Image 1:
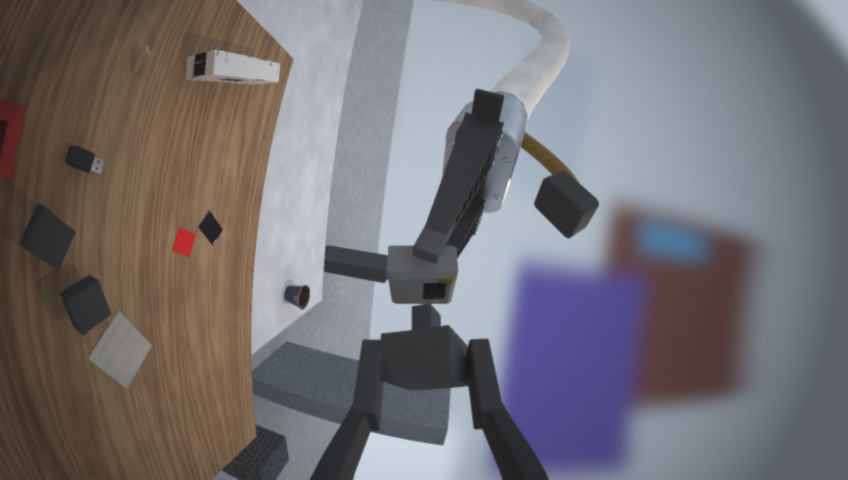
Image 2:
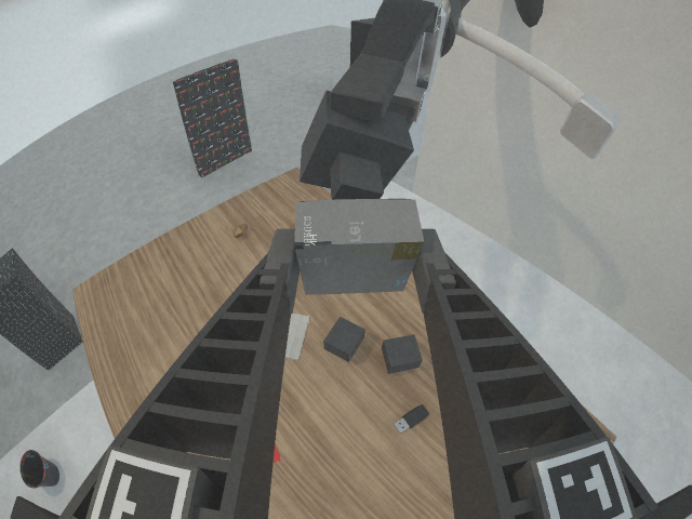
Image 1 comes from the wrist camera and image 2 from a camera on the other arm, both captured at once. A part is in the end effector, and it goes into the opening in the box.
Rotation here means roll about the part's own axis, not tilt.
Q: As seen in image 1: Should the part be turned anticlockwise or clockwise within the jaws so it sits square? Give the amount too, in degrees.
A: Clockwise, 22°
